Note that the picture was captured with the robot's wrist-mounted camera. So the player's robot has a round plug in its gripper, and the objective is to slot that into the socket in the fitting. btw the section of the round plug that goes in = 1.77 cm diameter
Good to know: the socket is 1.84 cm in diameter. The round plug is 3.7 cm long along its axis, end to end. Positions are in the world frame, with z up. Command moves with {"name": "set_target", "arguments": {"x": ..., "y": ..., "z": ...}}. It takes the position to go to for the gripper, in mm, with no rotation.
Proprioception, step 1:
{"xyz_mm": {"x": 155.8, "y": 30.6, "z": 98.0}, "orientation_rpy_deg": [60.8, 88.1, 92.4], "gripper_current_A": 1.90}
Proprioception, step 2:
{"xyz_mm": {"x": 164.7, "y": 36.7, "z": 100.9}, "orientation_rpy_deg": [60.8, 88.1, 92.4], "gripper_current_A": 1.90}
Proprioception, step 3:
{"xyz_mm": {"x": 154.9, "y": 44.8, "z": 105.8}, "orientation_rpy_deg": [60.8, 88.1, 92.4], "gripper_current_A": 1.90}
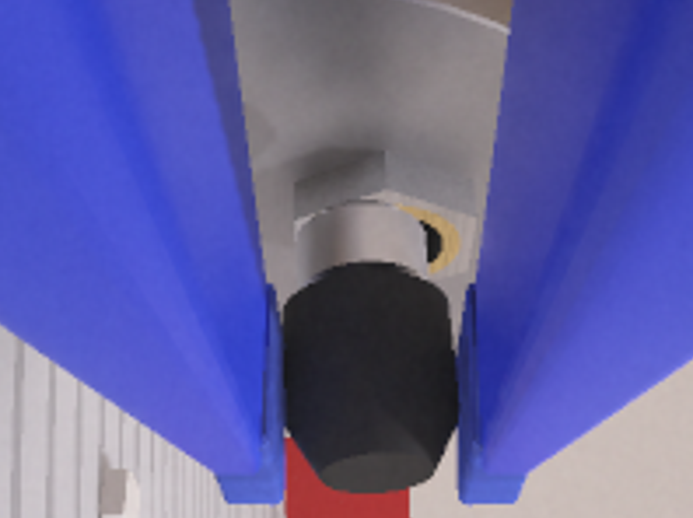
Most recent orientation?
[60.8, 88.1, 92.4]

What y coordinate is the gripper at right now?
44.8 mm
